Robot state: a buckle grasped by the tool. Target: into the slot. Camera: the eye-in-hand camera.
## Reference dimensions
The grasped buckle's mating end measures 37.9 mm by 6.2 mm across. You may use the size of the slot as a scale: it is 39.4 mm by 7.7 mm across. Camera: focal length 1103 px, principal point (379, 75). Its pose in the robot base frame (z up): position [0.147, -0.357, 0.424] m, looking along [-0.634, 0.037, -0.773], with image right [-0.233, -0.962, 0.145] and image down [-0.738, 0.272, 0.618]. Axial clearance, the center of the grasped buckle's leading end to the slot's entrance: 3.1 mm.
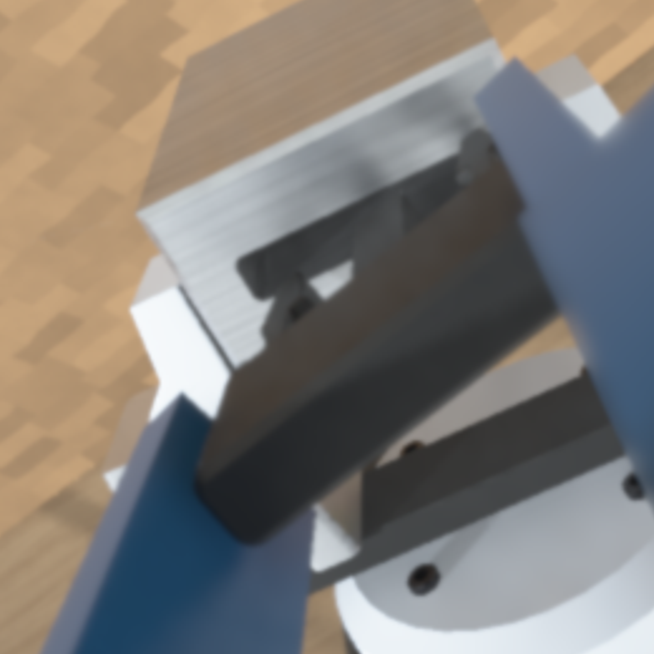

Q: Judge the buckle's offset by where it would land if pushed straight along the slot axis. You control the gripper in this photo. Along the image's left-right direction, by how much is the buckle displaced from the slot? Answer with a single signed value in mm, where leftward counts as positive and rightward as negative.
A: -2.2 mm
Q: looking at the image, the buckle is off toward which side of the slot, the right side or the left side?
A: the right side
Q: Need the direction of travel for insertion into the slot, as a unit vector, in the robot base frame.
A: [-0.34, 0.00, -0.94]
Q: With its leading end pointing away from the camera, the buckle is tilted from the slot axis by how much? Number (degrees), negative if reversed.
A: +12
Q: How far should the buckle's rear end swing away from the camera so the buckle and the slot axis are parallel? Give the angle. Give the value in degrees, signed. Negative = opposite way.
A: +12
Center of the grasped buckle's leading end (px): (392, 224)
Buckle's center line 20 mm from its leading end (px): (394, 274)
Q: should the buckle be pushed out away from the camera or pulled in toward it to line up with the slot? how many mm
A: pushed out away from the camera, 0.7 mm
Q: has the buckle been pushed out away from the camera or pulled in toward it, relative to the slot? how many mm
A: pulled in toward the camera, 0.7 mm
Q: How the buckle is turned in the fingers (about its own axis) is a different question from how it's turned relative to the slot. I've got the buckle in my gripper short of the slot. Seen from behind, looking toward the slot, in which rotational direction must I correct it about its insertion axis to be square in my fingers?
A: Counter-clockwise
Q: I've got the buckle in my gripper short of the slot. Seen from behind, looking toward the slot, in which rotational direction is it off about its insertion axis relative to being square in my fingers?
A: Clockwise
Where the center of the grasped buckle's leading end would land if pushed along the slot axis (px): (390, 214)
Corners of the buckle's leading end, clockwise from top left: (276, 287), (480, 124), (510, 161), (306, 322)
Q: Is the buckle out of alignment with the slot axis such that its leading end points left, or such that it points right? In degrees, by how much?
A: 2° right
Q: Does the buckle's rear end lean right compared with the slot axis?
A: No
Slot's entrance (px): (374, 221)
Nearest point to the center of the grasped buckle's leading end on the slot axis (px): (376, 231)
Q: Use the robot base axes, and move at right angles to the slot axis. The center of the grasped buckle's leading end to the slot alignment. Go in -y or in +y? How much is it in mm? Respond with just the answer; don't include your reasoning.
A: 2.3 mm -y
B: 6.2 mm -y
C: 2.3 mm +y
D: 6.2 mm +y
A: C
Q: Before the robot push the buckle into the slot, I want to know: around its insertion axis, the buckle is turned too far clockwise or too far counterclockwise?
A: Too far counterclockwise
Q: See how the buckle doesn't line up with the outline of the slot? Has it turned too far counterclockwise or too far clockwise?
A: counterclockwise
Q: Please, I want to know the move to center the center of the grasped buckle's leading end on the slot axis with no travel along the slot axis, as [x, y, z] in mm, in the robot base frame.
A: [-0.3, 2.3, 0.1]
